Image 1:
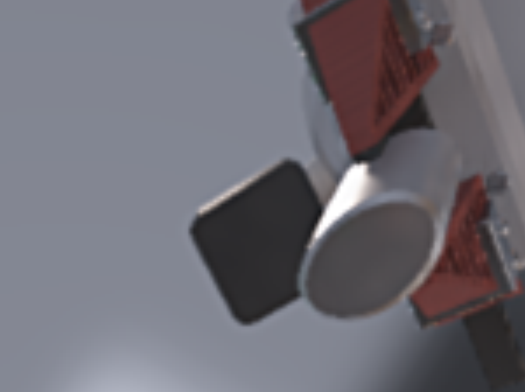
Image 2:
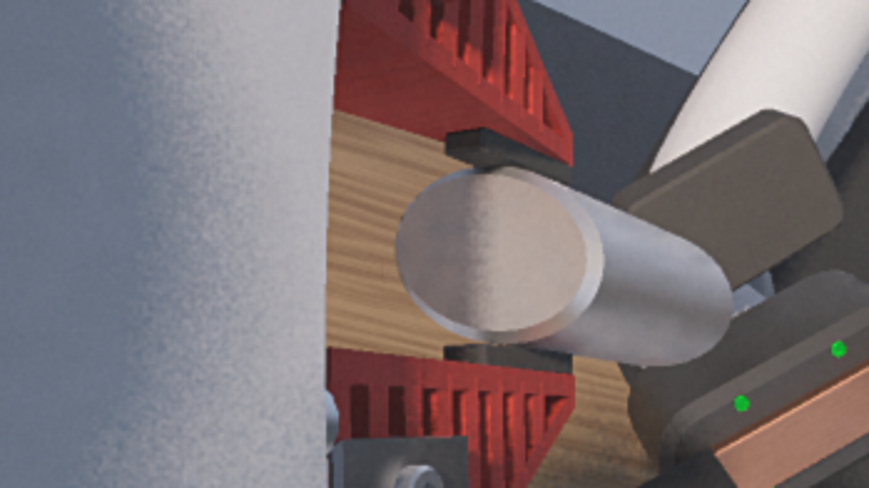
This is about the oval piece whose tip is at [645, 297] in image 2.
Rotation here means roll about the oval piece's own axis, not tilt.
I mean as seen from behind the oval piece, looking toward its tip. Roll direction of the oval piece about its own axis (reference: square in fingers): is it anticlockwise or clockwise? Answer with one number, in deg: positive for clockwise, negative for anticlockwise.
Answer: 16

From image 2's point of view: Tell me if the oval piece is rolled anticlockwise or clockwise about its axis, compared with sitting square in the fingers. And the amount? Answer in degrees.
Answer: 16° clockwise

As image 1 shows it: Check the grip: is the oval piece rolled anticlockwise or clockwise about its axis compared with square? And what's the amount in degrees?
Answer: 16° anticlockwise
